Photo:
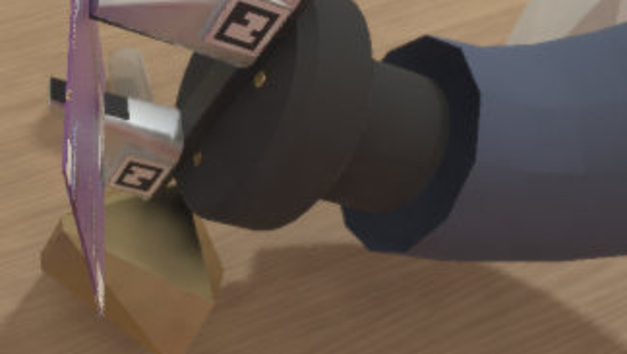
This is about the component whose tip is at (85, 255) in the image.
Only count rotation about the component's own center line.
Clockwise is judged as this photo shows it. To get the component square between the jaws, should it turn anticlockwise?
no
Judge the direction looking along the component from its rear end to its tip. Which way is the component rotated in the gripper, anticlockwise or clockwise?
clockwise
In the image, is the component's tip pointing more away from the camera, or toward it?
toward
